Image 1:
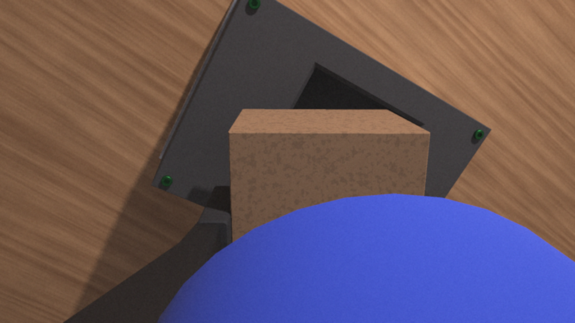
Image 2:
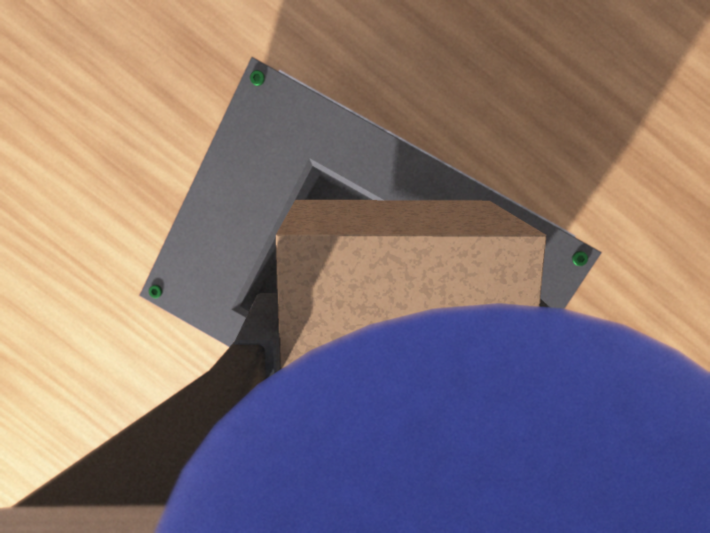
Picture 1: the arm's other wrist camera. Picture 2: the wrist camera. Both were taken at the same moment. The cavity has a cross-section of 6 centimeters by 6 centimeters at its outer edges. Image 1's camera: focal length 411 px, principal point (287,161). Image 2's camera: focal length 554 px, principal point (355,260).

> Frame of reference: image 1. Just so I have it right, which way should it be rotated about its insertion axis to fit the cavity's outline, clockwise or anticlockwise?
Clockwise
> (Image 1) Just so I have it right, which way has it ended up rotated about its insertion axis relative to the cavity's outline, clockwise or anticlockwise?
Anticlockwise
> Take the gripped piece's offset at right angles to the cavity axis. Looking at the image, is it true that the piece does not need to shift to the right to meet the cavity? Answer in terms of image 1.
No
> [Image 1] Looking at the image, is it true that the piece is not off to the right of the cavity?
Yes
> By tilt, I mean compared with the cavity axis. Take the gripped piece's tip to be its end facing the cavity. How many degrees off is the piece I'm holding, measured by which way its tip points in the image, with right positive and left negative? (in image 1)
8°
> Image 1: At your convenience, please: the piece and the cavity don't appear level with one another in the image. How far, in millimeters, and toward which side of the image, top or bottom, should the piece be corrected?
Toward the top, 1.7 mm
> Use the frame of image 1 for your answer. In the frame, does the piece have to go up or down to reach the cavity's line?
It has to go up in the frame.
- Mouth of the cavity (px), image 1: (338,152)
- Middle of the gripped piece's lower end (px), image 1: (313,178)
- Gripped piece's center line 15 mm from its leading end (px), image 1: (316,189)
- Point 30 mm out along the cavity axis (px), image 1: (357,175)
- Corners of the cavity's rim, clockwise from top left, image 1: (316,68), (419,126), (356,225), (254,180)
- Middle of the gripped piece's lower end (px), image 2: (390,292)
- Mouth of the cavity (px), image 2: (345,279)
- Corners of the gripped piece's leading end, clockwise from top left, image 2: (295,199), (489,200), (476,376), (299,377)
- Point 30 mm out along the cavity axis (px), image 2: (332,299)
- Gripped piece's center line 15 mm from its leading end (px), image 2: (394,308)
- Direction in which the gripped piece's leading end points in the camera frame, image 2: [-0.02, -0.26, 0.97]
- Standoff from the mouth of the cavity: 26.1 mm
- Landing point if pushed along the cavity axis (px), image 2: (394,275)
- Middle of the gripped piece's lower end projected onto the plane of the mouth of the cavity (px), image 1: (301,158)
